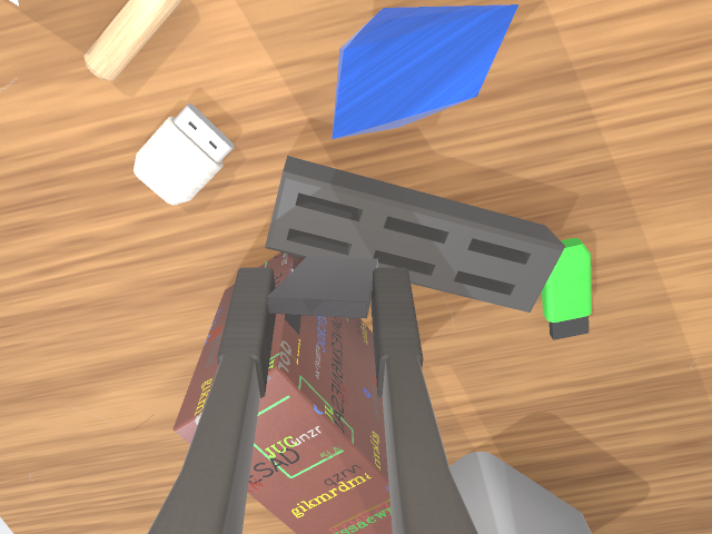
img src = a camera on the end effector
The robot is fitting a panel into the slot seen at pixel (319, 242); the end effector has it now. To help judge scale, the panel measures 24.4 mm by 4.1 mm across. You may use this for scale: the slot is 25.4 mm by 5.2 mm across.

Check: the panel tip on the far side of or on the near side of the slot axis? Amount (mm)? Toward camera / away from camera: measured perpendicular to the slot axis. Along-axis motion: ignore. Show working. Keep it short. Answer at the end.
Tip at (342, 263), slot at (319, 242)
Gap along the axis ≈ 27.7 mm
Pushed straight in, it lands at (341, 231)
Its miss has a component of 11.3 px to the near side
Scale that way ≈ 2.34 px/mm
Offset = 11.3 / 2.34 = 4.8 mm
Final answer: 4.8 mm to the near side

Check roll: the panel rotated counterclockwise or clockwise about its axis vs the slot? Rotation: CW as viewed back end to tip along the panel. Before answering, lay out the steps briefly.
Across its tip, its midline runs from (307, 261) to (378, 264)
Matched to the slot, that would run from (308, 252) to (376, 274)
So it's rolled about 16° counterclockwise
Final answer: counterclockwise

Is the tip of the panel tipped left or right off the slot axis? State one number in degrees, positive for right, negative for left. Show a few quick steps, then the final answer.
Tip at (342, 263)
50 mm back along its center line: (319, 303)
If it were straight, that would be at (345, 352)
The difference has a component of 27.1 px left
At about 3.98 px/mm, that's 27.1 / 3.98 = 6.8 mm
Its back end leans asin(6.8 / 50) = 8° that way, so its tip points right
Final answer: 8

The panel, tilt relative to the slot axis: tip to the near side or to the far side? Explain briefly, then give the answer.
Tip at (342, 263)
50 mm back along its center line: (319, 303)
If it were straight, that would be at (345, 352)
The difference has a component of 43.4 px to the near side
At about 3.31 px/mm, that's 43.4 / 3.31 = 13.1 mm
Its back end leans asin(13.1 / 50) = 15° that way, so its tip points to the far side
Final answer: far side

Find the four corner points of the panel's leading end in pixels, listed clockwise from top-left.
(307, 255), (378, 258), (377, 270), (307, 267)

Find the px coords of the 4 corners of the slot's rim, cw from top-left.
(289, 228), (352, 244), (348, 255), (286, 240)

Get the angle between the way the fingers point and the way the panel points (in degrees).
28

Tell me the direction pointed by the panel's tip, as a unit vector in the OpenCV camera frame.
[0.12, -0.21, 0.97]

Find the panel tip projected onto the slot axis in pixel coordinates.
(317, 275)
